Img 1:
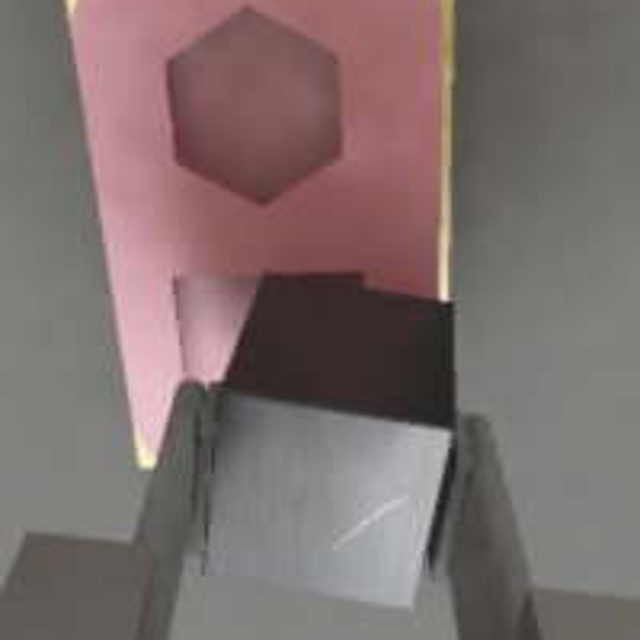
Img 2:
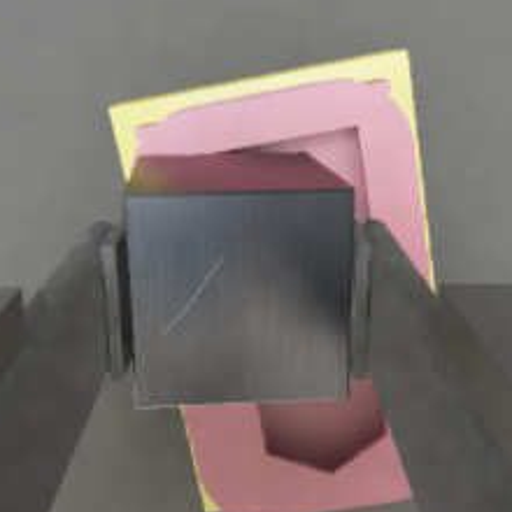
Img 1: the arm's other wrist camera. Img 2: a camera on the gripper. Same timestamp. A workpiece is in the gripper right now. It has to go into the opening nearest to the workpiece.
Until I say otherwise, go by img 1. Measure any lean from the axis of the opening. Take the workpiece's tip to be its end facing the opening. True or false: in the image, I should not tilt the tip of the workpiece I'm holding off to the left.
False
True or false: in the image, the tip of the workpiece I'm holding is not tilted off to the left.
True
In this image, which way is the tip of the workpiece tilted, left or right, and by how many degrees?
Right, 5 degrees
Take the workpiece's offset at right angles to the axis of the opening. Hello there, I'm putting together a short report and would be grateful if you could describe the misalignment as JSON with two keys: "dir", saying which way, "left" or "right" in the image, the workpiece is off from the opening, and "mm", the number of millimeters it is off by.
{"dir": "right", "mm": 15.0}
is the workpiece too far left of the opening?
no
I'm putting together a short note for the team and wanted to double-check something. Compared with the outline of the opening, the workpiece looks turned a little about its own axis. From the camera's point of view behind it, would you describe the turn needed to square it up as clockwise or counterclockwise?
Counterclockwise
